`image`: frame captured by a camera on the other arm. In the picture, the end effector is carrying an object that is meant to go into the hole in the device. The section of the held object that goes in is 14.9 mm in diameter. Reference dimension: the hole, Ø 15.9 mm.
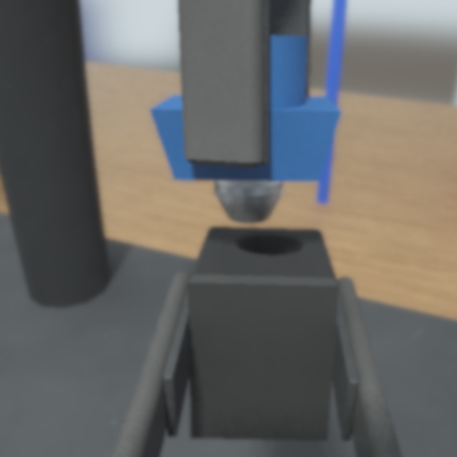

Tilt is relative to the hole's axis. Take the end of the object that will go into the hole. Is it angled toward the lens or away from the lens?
Away from the lens

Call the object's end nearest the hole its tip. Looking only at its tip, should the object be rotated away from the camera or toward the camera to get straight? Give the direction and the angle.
Toward the camera, 3°

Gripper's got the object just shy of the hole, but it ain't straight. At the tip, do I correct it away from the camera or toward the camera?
Toward

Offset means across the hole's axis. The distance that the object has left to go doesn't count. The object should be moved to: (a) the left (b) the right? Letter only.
b

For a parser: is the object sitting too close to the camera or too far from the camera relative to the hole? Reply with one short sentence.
It is too close to the camera.
